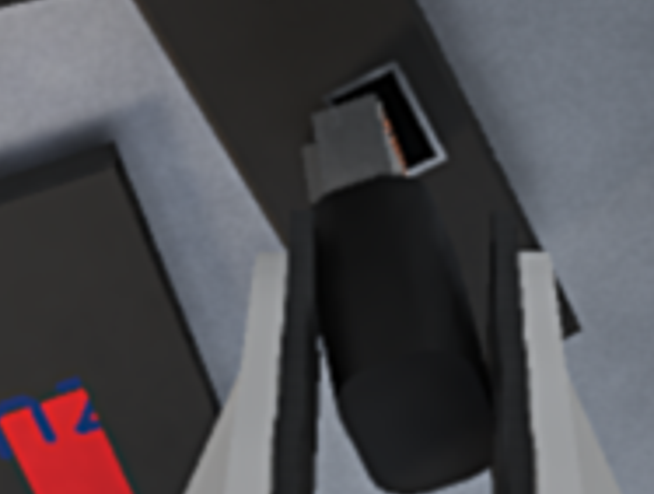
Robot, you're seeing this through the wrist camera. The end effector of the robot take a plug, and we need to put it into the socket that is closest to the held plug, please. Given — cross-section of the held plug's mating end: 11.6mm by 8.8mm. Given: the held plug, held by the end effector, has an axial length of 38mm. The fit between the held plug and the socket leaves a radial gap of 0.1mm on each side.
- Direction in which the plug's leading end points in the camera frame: [-0.15, -0.57, 0.81]

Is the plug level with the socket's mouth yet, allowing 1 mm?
Yes
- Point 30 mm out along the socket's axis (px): [456, 306]
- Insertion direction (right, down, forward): [-0.21, -0.48, 0.85]

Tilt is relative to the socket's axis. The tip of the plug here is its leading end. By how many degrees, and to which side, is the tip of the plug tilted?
5° to the right

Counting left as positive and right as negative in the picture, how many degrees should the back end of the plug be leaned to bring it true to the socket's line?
-5°

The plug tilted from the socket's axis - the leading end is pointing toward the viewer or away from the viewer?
Toward
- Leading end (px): [361, 145]
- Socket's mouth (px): [385, 128]

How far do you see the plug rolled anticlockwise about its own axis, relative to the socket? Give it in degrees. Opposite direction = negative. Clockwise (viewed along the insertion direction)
-5
